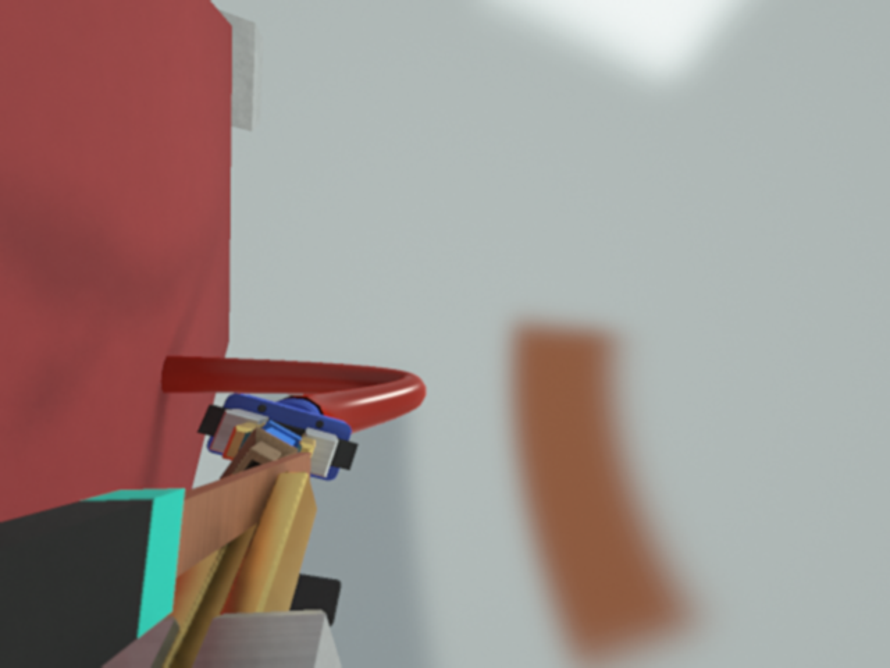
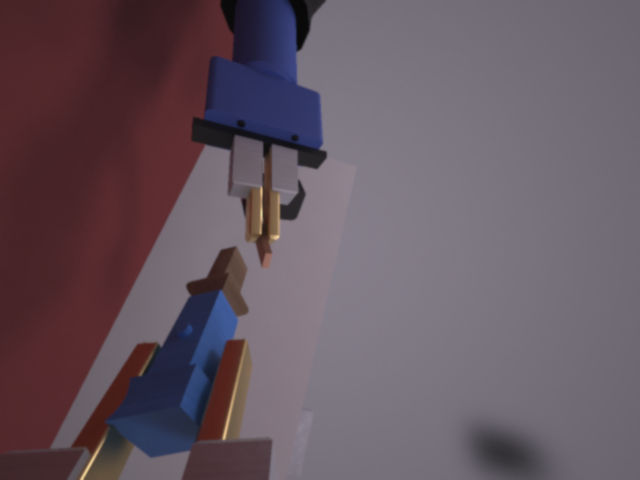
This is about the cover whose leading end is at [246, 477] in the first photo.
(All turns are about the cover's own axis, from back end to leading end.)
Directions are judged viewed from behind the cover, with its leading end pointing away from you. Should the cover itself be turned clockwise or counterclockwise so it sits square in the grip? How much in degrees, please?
clockwise, 14 degrees
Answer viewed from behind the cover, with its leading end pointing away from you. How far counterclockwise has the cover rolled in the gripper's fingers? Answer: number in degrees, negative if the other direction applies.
14
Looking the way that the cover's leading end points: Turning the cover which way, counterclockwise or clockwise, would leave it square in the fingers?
clockwise
